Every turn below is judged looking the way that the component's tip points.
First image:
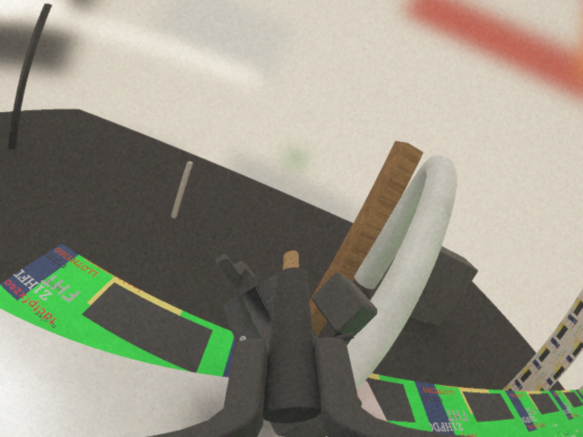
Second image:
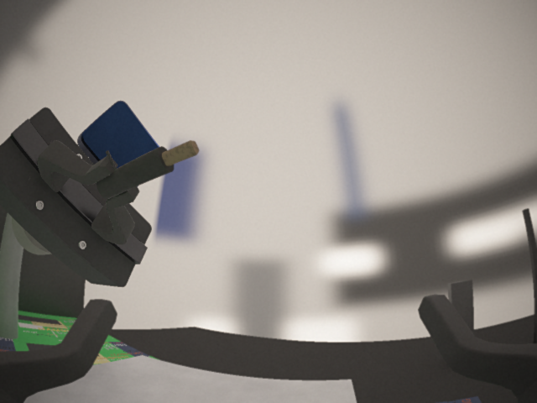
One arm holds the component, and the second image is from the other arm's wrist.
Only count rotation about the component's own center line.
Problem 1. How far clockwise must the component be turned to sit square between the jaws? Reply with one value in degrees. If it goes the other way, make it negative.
17
